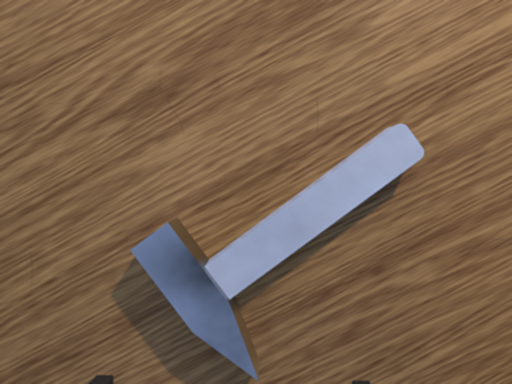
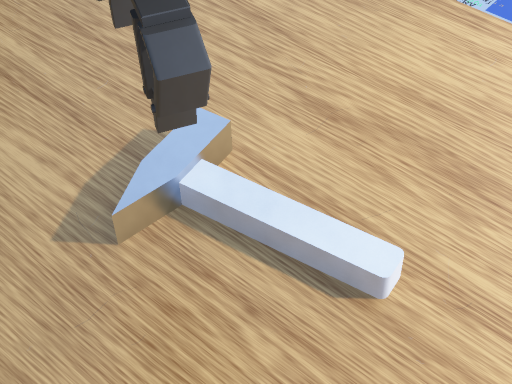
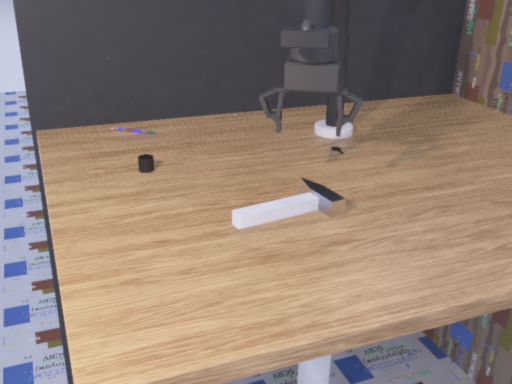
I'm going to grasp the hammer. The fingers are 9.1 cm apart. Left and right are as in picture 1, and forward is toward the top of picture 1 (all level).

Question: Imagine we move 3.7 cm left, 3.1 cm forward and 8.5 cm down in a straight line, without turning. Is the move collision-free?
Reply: Yes.
